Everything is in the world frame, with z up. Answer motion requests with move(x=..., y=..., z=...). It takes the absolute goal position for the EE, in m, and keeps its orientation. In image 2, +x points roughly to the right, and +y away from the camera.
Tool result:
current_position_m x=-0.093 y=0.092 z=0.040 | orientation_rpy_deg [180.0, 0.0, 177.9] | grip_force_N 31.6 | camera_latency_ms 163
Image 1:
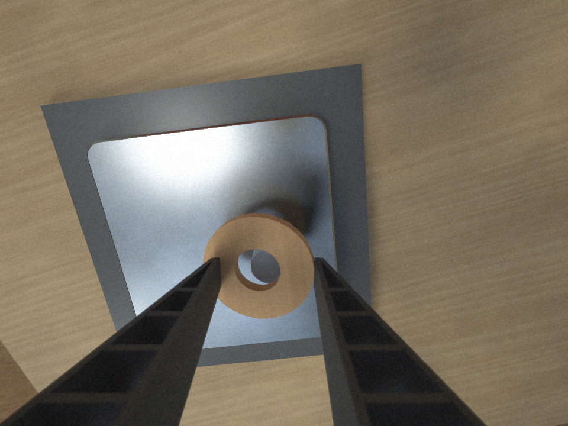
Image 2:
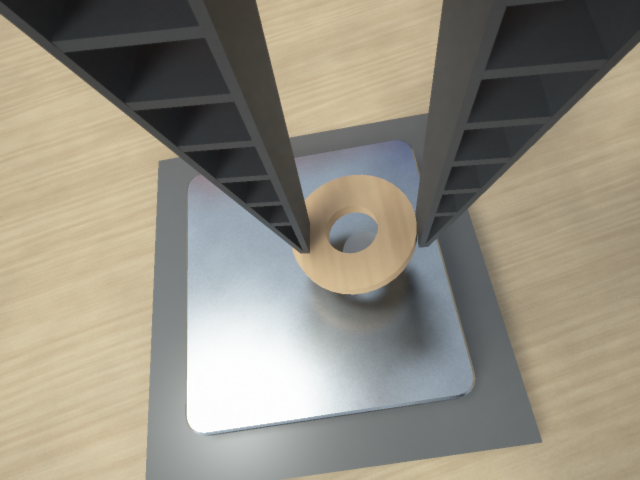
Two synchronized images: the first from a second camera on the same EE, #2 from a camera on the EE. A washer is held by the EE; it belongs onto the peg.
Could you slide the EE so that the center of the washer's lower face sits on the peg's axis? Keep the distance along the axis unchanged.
move(x=-0.089, y=0.088, z=0.040)
